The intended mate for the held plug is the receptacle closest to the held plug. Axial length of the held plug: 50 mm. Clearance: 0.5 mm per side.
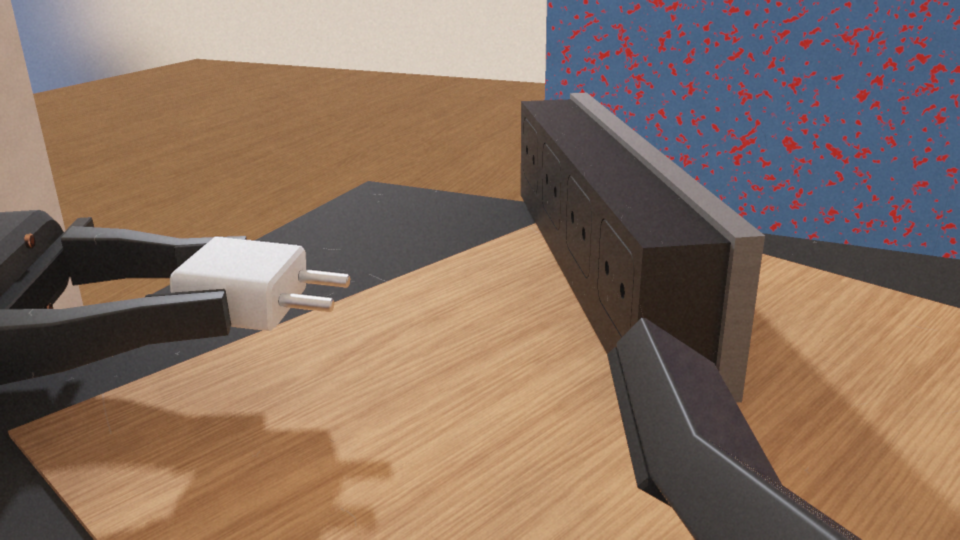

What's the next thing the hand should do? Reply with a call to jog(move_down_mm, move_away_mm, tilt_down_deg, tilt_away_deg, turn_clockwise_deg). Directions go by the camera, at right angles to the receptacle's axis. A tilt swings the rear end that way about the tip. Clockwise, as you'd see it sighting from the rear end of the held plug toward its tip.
jog(1.3, 0.1, 10, -11, 0)
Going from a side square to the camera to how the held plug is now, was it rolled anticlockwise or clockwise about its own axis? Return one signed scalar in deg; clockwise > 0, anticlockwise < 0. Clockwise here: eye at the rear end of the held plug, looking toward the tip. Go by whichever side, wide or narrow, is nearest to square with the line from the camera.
27
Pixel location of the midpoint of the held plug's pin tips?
(341, 293)
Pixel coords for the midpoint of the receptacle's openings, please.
(614, 279)
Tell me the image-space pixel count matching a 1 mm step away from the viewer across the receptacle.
0.8
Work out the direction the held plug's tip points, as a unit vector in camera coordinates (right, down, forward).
[0.99, 0.11, -0.08]
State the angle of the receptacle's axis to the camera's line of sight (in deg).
74
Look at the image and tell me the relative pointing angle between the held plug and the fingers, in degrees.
15
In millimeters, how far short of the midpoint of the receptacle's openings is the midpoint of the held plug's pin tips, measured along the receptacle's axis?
92.0 mm
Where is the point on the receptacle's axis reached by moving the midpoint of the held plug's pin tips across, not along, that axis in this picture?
(341, 297)
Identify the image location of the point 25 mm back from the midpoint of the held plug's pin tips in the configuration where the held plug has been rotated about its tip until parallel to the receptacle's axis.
(263, 298)
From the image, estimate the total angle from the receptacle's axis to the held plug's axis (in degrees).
15
